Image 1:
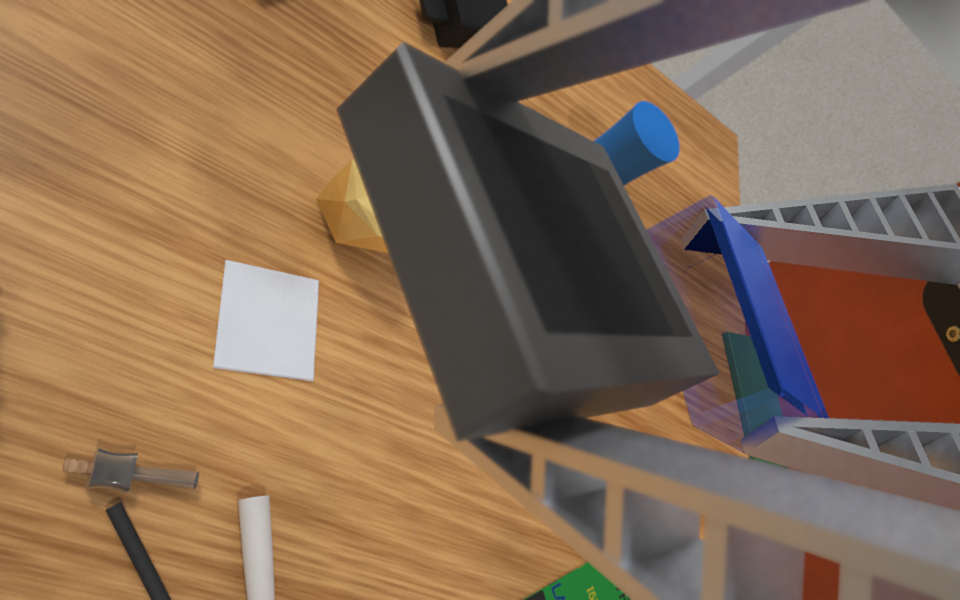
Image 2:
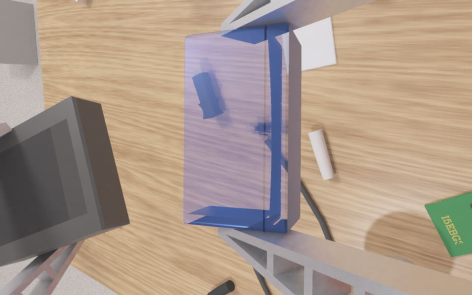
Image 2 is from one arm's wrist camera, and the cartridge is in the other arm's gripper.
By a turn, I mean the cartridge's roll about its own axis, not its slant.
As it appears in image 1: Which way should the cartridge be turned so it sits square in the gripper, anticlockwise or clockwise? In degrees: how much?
31° clockwise
